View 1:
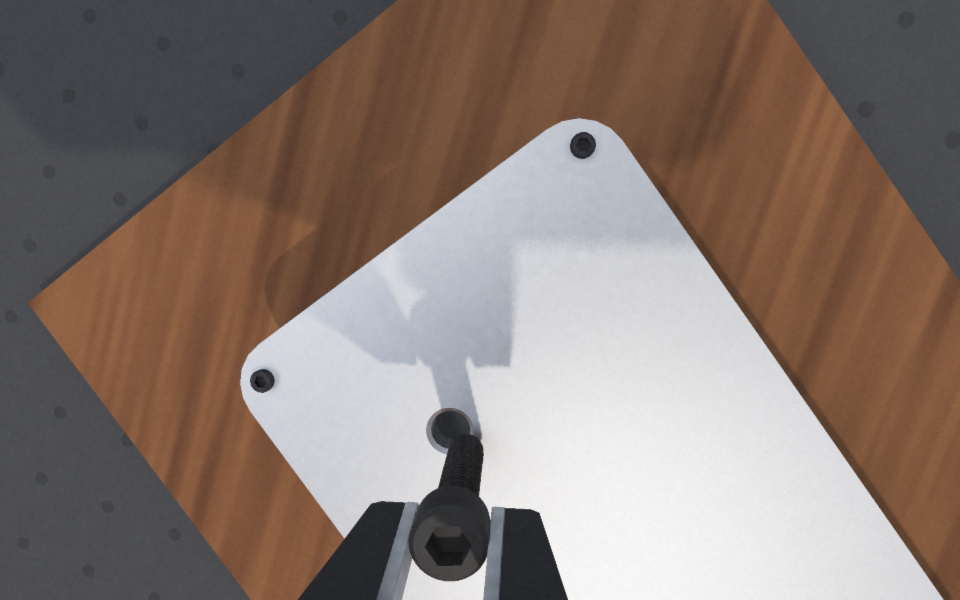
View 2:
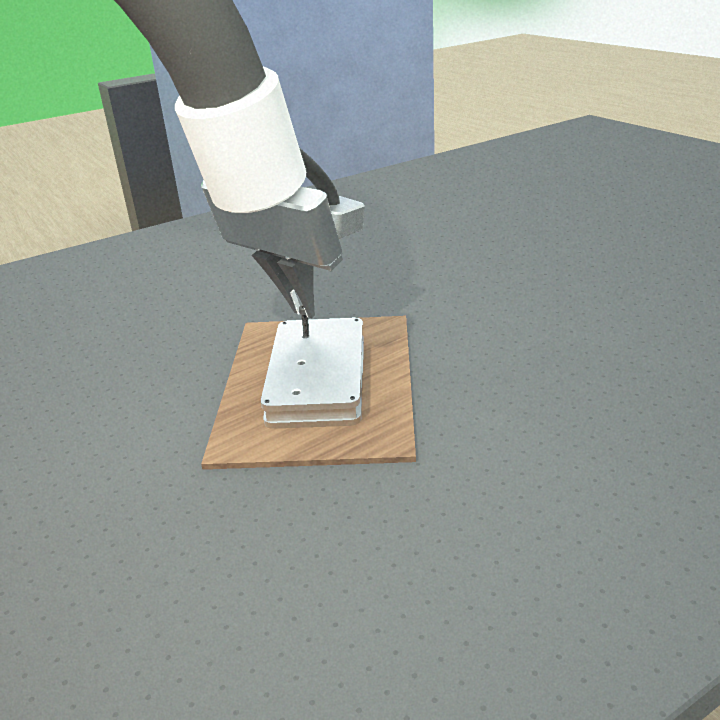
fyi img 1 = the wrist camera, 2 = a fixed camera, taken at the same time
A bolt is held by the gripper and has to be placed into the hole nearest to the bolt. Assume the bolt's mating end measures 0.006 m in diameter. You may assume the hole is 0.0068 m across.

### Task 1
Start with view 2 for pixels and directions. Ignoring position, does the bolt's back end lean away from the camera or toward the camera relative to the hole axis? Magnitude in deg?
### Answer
toward, 2 deg
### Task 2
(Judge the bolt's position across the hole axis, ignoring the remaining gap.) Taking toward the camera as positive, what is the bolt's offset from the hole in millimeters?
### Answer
4 mm
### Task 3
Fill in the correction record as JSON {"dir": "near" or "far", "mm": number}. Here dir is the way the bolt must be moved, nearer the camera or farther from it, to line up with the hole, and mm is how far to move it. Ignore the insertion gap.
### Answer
{"dir": "far", "mm": 4}
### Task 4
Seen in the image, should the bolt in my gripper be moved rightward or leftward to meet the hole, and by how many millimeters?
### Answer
Leftward, 1 mm
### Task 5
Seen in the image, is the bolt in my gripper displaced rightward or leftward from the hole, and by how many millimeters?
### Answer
Rightward, 1 mm
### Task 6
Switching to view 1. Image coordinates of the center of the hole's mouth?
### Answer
[450, 431]
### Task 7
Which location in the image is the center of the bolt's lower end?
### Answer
[466, 450]
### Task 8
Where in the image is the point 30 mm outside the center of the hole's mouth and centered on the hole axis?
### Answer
[414, 518]
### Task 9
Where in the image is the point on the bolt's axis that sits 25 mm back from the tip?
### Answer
[451, 527]
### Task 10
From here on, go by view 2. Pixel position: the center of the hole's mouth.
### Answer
[305, 336]
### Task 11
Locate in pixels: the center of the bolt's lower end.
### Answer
[306, 335]
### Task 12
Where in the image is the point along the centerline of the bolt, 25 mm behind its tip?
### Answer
[304, 311]
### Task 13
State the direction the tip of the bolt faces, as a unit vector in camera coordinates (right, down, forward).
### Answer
[0.03, 0.84, 0.54]
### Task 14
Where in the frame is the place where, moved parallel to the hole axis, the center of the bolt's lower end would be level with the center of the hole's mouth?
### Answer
[306, 338]
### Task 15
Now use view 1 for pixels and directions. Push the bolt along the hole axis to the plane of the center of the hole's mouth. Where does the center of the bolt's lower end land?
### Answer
[468, 444]
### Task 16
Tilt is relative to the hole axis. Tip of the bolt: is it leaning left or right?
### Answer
Left.
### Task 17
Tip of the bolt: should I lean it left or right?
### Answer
Right.
